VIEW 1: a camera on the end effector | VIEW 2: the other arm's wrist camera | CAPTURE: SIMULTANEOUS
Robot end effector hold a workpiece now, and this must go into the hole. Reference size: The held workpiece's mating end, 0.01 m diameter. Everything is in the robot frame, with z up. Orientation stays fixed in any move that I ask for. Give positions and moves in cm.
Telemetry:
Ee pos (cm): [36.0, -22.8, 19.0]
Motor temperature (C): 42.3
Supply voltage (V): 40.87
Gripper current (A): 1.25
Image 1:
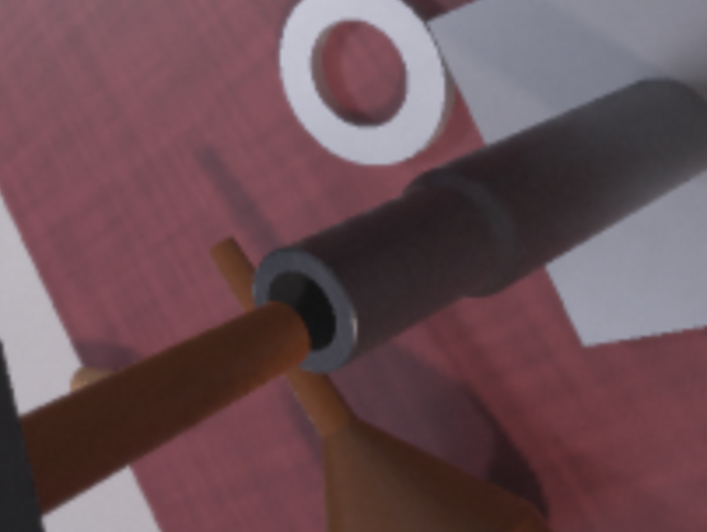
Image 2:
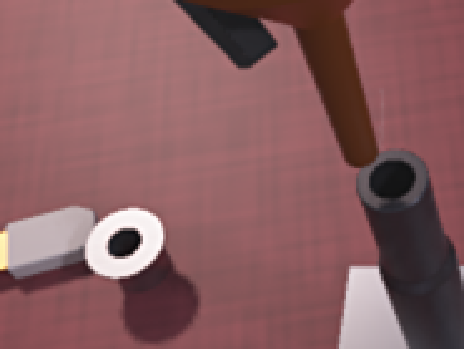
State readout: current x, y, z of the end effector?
[36.0, -22.8, 19.0]

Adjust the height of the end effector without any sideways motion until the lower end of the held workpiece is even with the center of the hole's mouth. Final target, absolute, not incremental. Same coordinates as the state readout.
[36.0, -22.8, 17.9]
